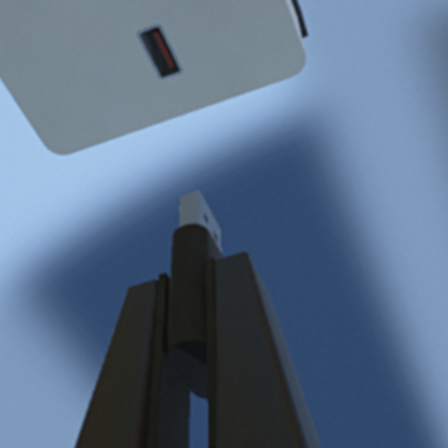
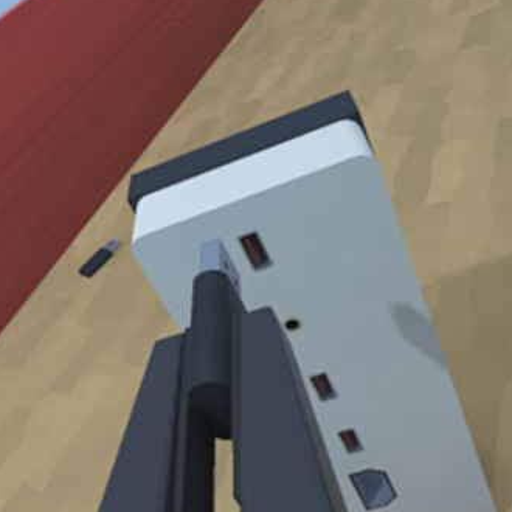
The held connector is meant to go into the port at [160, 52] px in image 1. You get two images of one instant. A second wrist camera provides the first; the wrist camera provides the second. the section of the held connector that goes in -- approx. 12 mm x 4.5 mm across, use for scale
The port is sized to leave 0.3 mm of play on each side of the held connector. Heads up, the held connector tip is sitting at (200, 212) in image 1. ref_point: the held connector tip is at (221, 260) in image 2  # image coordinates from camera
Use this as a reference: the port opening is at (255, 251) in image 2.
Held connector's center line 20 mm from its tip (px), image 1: (200, 280)
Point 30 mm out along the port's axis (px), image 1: (148, 121)
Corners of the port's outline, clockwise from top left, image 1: (138, 33), (158, 25), (180, 71), (161, 78)
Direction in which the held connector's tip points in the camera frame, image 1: [0.00, -0.54, 0.84]
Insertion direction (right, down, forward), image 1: [0.03, -0.55, 0.83]
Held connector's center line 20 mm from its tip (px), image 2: (220, 325)
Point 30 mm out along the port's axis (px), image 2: (264, 328)
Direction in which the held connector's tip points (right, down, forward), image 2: [0.00, -0.54, 0.84]
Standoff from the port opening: 31.5 mm
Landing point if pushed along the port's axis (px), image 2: (217, 184)
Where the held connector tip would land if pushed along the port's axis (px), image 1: (204, 131)
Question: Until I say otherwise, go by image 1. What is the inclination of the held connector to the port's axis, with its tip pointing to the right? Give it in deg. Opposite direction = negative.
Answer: -1.7
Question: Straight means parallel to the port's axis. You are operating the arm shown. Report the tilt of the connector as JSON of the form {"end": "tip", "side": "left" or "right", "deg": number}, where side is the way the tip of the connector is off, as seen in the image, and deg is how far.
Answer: {"end": "tip", "side": "left", "deg": 1.7}
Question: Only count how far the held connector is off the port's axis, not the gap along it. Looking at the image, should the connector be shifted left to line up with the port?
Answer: Yes
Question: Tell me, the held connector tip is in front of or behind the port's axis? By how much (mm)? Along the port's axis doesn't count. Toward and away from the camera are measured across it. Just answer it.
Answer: 20.8 mm behind
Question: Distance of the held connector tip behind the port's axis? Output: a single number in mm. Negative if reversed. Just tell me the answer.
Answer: 20.8
